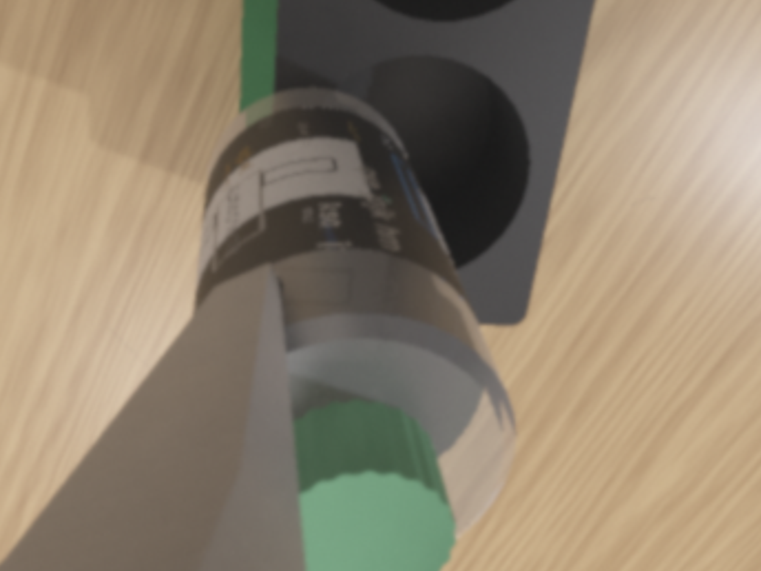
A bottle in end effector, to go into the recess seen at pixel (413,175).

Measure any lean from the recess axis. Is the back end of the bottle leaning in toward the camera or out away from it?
away
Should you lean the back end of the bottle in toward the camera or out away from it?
toward
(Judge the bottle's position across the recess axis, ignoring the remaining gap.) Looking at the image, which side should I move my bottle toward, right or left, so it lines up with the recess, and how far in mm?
Right, 21.0 mm
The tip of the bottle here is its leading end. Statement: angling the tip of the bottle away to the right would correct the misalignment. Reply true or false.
true
